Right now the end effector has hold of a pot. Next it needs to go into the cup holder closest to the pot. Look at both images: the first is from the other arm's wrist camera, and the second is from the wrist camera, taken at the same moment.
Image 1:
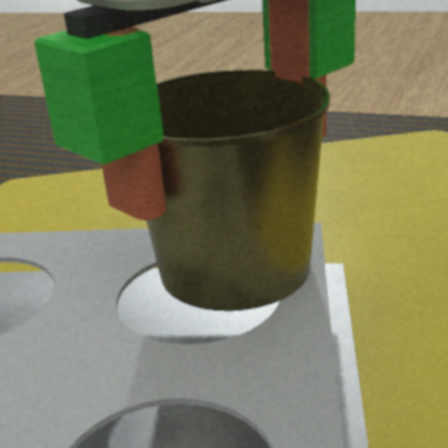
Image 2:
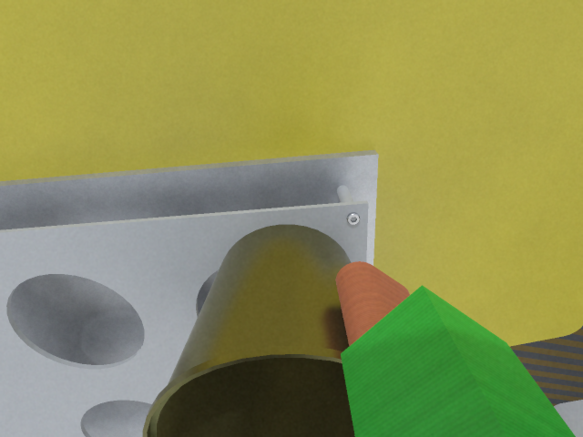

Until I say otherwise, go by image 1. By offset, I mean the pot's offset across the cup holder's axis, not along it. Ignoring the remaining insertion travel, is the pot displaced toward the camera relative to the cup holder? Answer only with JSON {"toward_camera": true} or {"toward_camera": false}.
{"toward_camera": false}
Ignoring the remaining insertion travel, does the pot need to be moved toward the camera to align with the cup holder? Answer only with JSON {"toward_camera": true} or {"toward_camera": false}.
{"toward_camera": true}
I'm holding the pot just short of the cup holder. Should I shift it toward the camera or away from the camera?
I should shift it toward the camera.
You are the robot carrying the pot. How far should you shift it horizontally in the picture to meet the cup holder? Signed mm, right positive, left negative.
-13.8 mm
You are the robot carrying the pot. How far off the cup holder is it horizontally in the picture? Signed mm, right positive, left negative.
+13.8 mm
